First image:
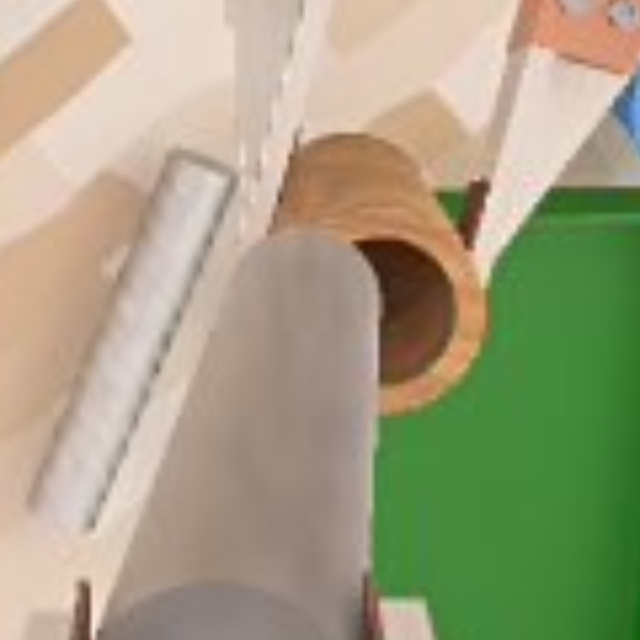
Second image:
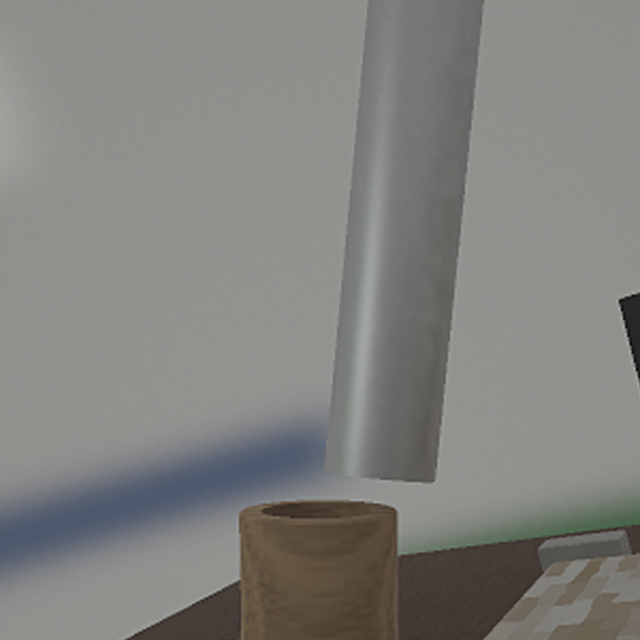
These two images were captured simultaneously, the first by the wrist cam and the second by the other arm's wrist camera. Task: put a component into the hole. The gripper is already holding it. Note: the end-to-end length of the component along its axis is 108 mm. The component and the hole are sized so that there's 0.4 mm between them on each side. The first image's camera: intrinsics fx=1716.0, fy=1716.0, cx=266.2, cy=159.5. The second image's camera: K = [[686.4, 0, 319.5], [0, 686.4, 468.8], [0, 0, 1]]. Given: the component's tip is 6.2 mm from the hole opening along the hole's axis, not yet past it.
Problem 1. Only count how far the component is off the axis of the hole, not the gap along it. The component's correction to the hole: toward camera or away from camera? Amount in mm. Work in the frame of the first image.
Away from camera, 6 mm.

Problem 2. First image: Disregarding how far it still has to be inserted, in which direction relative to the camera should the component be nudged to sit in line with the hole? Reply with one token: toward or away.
away

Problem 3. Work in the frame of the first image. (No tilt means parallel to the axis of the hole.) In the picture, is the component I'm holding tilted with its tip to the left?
No

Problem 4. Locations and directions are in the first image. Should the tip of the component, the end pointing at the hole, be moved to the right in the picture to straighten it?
No
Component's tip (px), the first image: (302,302)
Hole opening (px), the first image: (379,313)
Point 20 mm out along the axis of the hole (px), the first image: (394,357)
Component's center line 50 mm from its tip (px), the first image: (276,433)
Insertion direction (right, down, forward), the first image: [-0.03, -0.19, 0.98]
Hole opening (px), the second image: (318,509)
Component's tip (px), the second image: (379,476)
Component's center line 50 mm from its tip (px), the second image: (405,204)
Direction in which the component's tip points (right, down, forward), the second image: [-0.09, 0.99, 0.05]
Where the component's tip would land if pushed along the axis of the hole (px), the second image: (379,509)
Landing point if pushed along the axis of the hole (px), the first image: (300,290)
